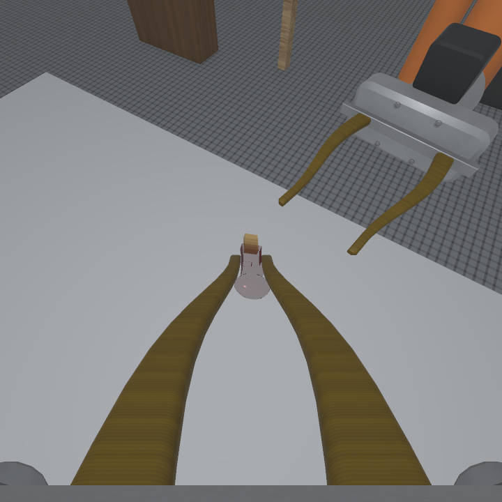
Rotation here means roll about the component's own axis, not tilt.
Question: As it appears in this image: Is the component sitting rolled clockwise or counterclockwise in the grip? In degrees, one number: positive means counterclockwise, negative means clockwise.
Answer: -13.8
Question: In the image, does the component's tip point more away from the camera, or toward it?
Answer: Away
